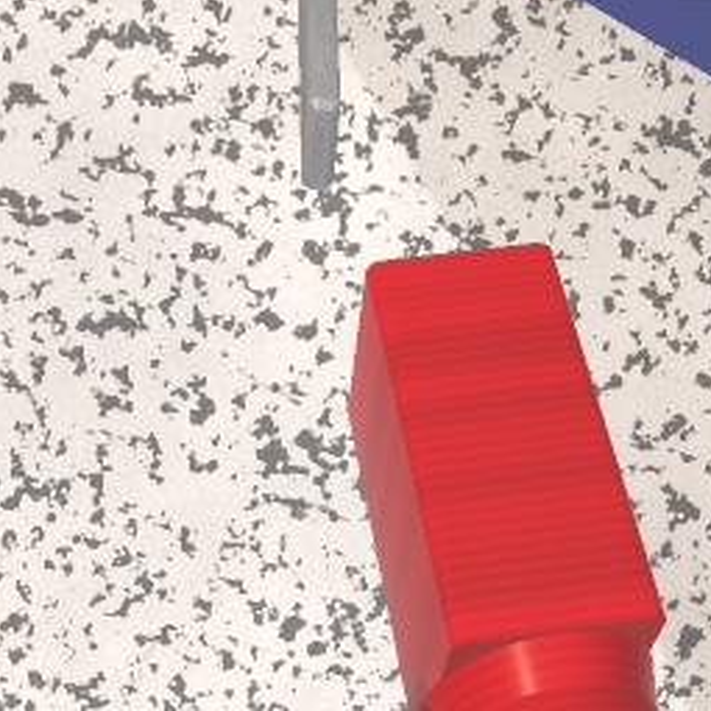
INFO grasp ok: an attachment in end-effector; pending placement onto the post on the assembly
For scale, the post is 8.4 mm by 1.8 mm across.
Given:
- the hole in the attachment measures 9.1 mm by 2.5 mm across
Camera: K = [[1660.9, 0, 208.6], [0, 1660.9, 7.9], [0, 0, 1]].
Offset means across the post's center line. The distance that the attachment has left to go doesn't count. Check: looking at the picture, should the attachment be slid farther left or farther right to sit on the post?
Farther left
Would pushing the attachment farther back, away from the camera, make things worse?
Yes
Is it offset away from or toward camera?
Away
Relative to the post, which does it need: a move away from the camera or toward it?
toward
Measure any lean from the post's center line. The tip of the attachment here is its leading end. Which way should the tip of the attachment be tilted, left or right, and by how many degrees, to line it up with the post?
Right, 9 degrees
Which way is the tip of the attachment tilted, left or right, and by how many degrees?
Left, 9 degrees
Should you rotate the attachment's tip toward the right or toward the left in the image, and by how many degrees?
Toward the right, 9°
